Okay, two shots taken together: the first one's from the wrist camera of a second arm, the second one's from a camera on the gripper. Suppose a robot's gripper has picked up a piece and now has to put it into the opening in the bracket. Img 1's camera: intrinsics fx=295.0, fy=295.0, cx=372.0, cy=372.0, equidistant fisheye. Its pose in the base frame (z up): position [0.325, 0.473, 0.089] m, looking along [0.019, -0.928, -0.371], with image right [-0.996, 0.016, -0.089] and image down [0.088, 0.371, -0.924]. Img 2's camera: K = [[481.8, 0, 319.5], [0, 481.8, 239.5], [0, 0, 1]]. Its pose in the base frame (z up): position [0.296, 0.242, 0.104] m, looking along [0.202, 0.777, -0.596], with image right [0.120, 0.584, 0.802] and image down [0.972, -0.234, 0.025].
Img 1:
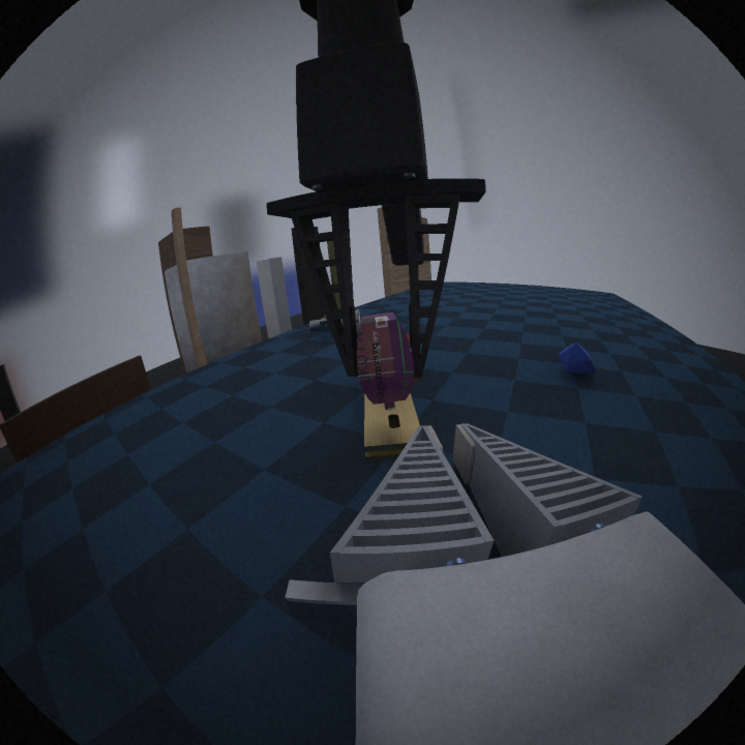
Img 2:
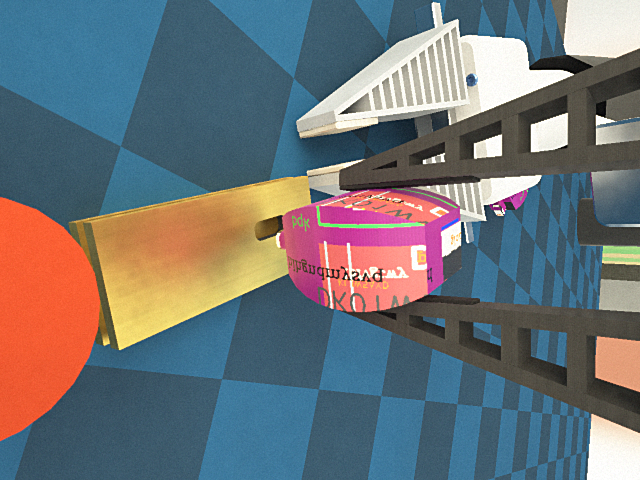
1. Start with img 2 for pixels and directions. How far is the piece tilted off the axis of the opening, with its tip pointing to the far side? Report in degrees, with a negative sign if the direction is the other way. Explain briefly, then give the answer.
If it were straight, the piece would be seen about 50° from end-on
It's seen about 50° from end-on
Its rear end leans 50 - 50 = 0°
=> 0
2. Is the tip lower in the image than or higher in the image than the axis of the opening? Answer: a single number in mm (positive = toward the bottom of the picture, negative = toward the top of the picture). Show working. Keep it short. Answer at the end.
Tip at [291, 235], opening at [271, 227]
Gap along the axis ≈ 8.8 mm
Pushed straight in, it lands at [267, 234]
Its miss has a component of 7.4 px toward the bottom of the picture
Scale that way ≈ 3.48 px/mm
Offset = 7.4 / 3.48 = 2.1 mm
=> +2.1
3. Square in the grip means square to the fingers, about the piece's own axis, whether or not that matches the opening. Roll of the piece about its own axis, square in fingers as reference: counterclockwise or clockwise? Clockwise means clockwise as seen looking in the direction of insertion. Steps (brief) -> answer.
Across its tip, its midline runs from [290, 226] to [292, 244]
Square in the fingers, that would run from [292, 226] to [291, 244]
So it's rolled about 15° counterclockwise
=> counterclockwise
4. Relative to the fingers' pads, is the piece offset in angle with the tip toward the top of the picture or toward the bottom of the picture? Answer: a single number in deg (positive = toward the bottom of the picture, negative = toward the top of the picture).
-4
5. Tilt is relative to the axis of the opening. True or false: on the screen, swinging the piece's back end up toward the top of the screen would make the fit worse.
False
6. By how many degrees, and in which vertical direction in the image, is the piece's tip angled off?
3° up
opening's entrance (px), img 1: [394, 421]
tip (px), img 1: [389, 404]
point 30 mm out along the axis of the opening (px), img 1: [390, 366]
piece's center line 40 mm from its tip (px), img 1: [379, 326]
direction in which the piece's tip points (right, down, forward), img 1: [0.13, 0.93, 0.35]
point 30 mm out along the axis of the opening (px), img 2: [359, 228]
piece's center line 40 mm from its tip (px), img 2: [426, 246]
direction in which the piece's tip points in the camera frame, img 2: [-0.80, -0.07, 0.60]
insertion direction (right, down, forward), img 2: [-0.80, -0.02, 0.60]
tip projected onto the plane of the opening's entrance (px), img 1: [390, 419]
